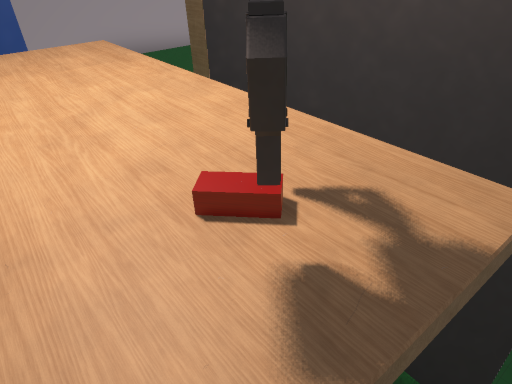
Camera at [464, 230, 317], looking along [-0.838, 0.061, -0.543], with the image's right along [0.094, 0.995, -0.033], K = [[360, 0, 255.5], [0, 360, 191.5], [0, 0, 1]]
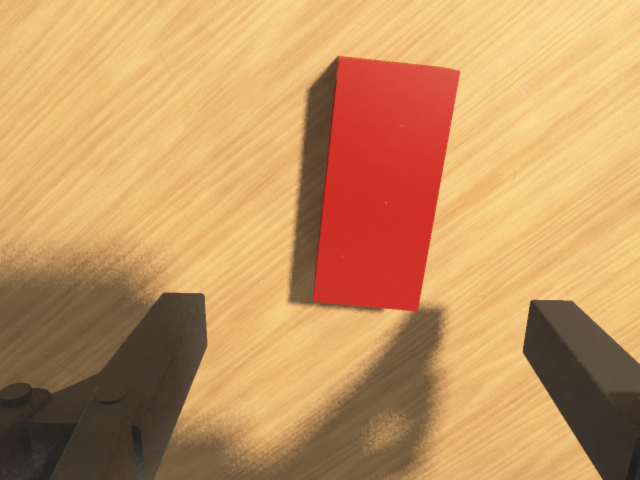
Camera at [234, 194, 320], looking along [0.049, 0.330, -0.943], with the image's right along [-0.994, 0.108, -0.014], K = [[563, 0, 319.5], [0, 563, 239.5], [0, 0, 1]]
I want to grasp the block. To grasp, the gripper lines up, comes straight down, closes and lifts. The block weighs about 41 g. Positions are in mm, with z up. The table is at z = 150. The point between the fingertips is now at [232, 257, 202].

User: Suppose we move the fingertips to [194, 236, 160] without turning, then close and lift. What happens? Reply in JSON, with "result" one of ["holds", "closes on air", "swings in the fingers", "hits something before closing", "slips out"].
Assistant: {"result": "hits something before closing"}

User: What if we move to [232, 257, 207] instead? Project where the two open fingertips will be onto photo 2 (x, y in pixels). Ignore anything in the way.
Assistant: [200, 333] and [534, 339]

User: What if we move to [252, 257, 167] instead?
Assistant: [161, 272] and [416, 277]

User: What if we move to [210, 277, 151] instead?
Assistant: [311, 296] and [539, 301]
